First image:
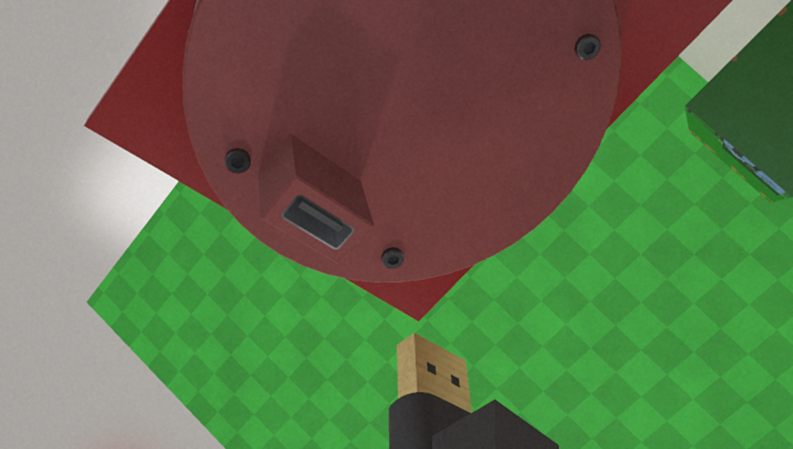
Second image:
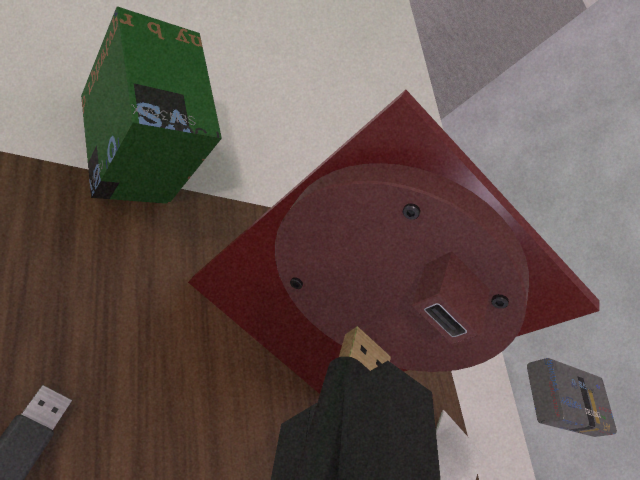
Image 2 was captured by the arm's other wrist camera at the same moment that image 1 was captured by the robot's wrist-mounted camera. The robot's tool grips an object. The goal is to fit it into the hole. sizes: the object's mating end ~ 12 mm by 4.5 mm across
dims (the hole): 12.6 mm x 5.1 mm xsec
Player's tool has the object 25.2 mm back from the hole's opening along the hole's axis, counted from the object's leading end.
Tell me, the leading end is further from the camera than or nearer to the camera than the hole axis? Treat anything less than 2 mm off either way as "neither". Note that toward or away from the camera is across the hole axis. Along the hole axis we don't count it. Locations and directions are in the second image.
Nearer
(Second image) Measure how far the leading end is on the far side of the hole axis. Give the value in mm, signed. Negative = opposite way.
-10.5
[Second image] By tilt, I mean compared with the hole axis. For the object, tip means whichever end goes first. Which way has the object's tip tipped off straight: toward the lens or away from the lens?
Away from the lens, by 13°.
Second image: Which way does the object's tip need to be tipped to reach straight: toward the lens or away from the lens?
Toward the lens, by 13°.
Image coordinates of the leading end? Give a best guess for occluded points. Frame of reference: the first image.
(431, 352)
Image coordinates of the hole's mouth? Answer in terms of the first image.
(318, 222)
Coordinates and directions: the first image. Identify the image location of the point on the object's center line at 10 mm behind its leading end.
(435, 404)
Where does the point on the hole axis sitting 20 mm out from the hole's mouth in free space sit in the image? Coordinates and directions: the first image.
(329, 285)
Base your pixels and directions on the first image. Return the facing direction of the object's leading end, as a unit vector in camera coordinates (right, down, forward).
[-0.03, -0.68, 0.73]
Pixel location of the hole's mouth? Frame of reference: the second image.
(445, 320)
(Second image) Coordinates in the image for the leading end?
(368, 345)
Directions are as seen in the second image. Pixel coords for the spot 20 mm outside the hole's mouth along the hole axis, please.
(430, 376)
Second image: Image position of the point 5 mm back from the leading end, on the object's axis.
(365, 359)
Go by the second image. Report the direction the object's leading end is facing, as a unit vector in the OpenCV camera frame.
[0.23, -0.48, 0.85]
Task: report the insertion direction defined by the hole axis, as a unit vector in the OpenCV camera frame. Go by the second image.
[0.38, -0.62, 0.69]
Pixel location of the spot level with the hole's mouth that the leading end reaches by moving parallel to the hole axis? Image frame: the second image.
(395, 277)
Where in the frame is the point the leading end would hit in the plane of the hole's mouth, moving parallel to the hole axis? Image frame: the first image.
(403, 267)
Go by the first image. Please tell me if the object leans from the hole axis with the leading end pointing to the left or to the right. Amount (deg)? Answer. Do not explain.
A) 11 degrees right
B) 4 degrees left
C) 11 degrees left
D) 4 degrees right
A
